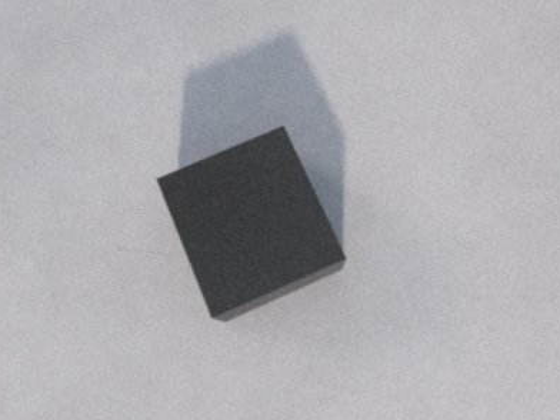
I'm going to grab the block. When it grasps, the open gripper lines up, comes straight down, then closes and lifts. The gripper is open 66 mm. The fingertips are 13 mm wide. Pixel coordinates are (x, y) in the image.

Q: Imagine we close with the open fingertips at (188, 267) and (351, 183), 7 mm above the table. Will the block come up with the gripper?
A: Yes
